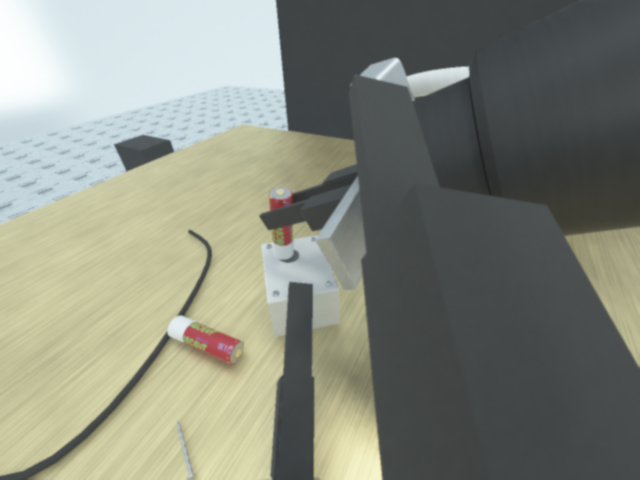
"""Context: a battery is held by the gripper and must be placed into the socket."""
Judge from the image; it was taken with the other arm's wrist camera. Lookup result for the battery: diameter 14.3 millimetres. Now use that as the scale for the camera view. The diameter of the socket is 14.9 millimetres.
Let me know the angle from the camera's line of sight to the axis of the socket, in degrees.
50°

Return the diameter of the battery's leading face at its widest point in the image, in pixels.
20 px

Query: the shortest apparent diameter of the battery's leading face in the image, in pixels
14 px

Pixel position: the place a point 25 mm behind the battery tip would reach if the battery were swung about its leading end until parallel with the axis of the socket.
[279, 223]

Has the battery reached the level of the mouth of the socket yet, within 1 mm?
Yes

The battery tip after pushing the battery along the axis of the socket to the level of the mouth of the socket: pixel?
[283, 253]

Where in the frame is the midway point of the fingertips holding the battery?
[272, 214]

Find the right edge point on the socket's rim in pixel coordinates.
[299, 254]

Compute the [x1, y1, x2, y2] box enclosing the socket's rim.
[278, 249, 299, 262]

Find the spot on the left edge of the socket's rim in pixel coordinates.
[278, 257]

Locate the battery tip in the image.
[283, 252]

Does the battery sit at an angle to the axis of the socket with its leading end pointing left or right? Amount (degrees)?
Left, 4°

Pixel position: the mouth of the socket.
[289, 255]

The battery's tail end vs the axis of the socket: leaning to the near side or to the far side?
Near side

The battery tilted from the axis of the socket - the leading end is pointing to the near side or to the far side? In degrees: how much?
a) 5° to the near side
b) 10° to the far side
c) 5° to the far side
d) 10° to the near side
c

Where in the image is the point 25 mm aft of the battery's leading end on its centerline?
[282, 225]
